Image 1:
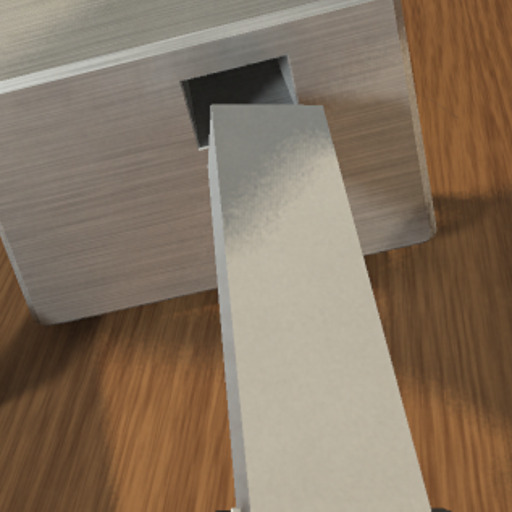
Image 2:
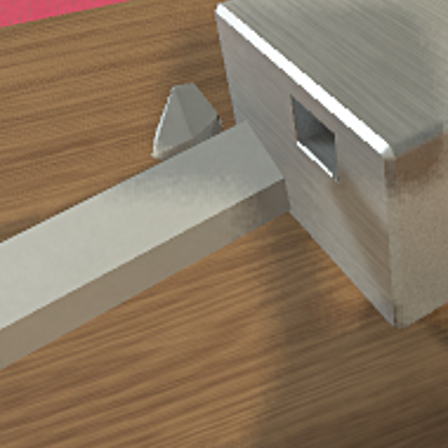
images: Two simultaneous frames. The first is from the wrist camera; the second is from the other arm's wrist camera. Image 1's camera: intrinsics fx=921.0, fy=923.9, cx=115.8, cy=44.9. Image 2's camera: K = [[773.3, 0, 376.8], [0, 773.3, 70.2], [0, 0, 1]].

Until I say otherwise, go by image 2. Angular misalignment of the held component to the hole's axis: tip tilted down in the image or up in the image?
Up
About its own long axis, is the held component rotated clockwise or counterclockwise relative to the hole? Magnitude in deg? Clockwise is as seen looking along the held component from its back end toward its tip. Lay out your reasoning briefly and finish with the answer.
Across its tip, its midline runs from [250, 137] to [287, 194]
Matched to the hole, that would run from [252, 144] to [285, 187]
So it's rolled about 15° clockwise
Final answer: 15° clockwise
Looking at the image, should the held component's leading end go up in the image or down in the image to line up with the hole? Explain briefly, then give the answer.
Tip at [268, 164], hole at [314, 138]
Gap along the axis ≈ 14.7 mm
Pushed straight in, it lands at [318, 141]
Its miss has a component of 4.7 px down in the image
Scale that way ≈ 3.85 px/mm
Offset = 4.7 / 3.85 = 1.2 mm
Final answer: Up
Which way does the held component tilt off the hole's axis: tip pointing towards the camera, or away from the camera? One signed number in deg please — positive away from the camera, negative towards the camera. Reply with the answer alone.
-8
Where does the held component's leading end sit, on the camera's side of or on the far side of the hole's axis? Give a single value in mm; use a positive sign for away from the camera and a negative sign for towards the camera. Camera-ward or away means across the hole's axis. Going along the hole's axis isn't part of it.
-1.8
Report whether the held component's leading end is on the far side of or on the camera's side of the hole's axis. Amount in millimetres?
1.8 mm to the camera's side
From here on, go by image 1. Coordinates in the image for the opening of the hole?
[242, 103]
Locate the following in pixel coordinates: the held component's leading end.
[263, 136]
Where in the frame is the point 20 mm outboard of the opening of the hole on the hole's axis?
[256, 155]
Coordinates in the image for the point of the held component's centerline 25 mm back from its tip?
[279, 232]
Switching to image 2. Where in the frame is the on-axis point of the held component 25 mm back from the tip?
[176, 213]
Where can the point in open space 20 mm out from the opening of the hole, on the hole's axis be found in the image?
[246, 170]
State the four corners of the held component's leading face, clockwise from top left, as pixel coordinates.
[246, 120], [284, 177], [291, 209], [255, 153]
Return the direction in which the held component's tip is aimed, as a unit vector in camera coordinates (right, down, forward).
[0.84, -0.43, 0.33]
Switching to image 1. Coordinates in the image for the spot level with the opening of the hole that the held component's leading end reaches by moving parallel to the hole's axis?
[252, 99]
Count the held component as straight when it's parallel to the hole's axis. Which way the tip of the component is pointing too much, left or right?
It points too much to the right.
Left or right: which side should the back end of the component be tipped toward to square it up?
Right
